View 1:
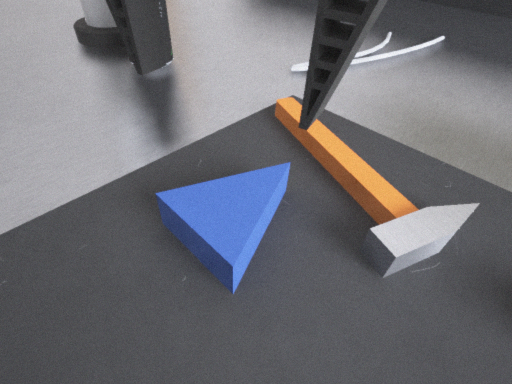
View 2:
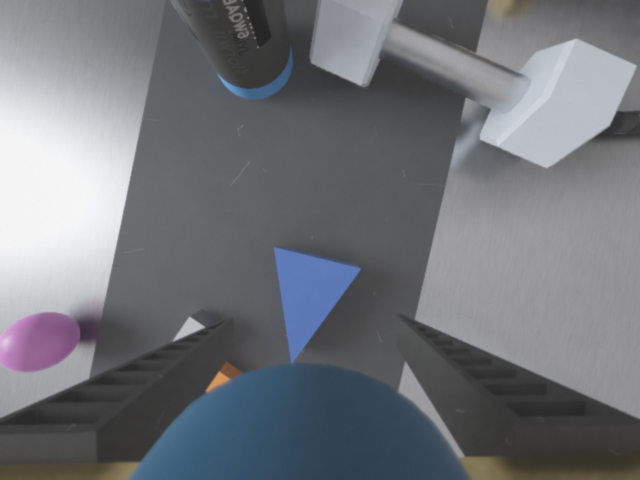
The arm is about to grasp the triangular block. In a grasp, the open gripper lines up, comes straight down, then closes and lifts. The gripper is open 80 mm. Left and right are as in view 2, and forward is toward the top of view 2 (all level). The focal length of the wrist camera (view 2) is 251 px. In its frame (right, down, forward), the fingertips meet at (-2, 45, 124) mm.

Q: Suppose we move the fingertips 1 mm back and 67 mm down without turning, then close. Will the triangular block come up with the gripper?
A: Yes

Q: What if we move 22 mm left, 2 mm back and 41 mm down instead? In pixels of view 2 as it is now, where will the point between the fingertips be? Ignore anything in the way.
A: (283, 310)
